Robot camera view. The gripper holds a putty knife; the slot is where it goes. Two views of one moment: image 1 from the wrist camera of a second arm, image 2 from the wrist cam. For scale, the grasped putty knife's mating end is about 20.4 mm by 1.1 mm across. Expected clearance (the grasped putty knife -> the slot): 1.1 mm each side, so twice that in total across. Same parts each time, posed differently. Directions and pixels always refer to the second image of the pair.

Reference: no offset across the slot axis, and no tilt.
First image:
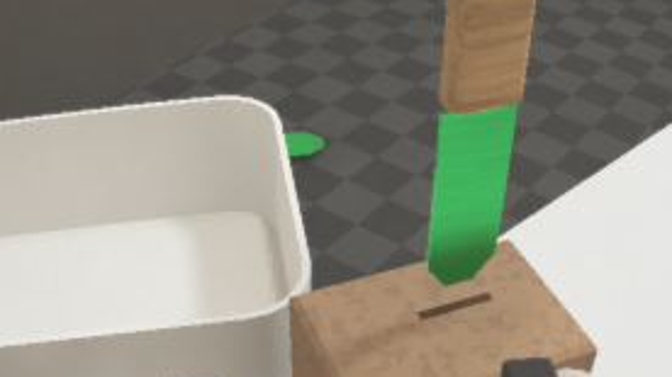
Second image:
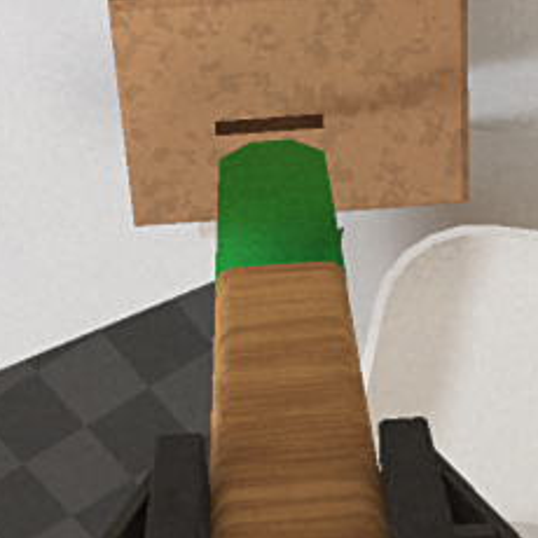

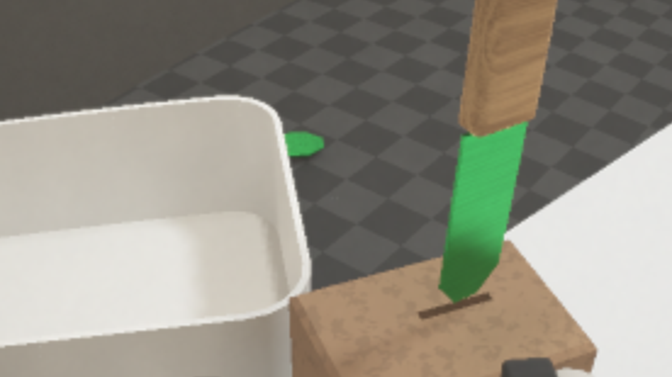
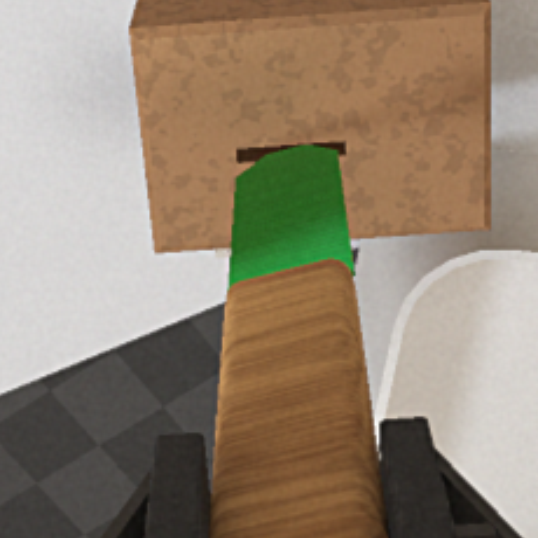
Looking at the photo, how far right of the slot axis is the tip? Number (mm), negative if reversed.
-0.9
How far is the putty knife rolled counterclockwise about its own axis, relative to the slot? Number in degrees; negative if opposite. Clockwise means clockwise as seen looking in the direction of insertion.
12
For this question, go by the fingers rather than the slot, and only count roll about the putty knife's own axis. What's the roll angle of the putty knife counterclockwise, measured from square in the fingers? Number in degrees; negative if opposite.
12
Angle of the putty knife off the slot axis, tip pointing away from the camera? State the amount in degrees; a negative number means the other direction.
1
